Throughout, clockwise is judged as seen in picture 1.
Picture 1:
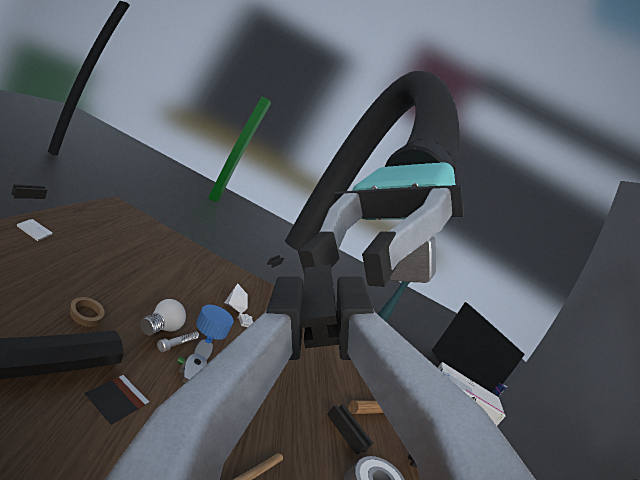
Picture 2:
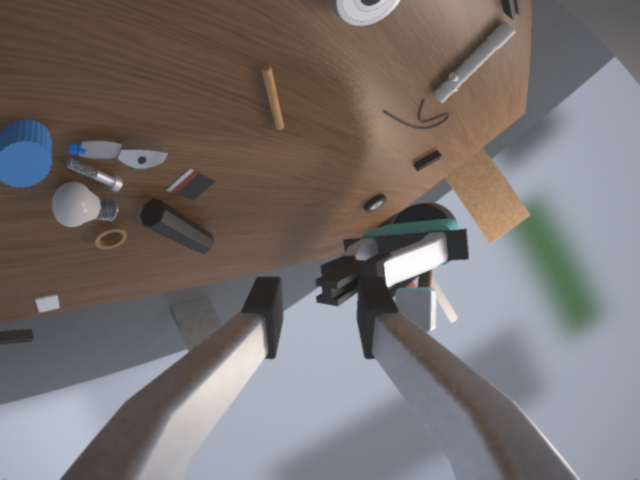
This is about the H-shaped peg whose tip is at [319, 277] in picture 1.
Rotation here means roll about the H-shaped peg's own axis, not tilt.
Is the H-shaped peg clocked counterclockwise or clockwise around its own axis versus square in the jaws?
counterclockwise
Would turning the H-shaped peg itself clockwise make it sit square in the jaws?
yes
